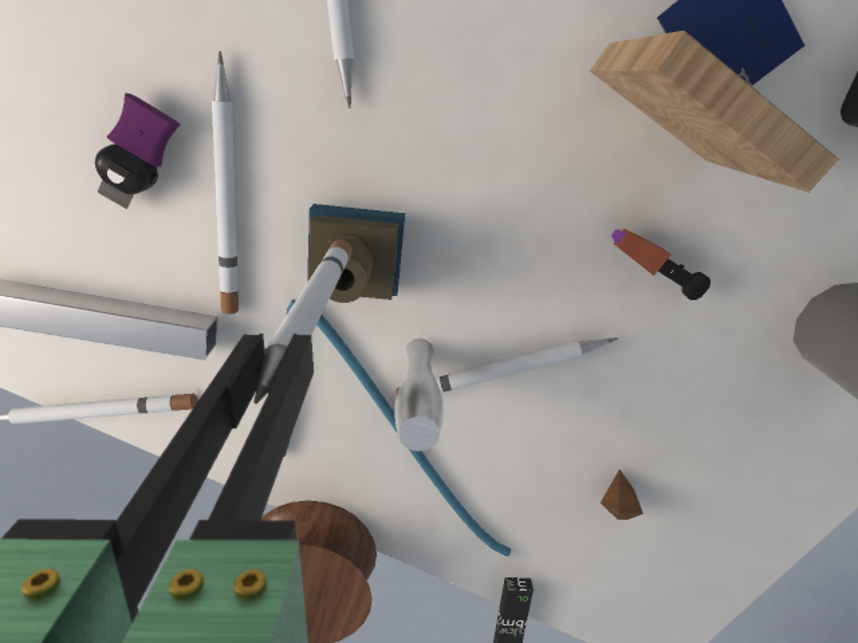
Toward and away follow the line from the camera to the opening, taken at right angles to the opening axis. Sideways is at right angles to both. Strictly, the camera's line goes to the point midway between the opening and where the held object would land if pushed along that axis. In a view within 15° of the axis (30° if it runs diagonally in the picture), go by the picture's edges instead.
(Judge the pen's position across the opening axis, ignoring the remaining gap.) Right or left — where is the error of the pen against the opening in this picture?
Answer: Left
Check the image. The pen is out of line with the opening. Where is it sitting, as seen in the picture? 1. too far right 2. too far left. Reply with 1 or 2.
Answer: 2
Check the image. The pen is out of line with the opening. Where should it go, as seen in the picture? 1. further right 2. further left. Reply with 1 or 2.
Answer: 1
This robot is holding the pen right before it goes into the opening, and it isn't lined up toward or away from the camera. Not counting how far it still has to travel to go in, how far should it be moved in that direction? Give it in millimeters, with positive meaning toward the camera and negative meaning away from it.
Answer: -13 mm
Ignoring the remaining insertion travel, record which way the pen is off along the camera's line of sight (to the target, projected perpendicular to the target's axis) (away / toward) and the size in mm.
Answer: Toward, 13 mm
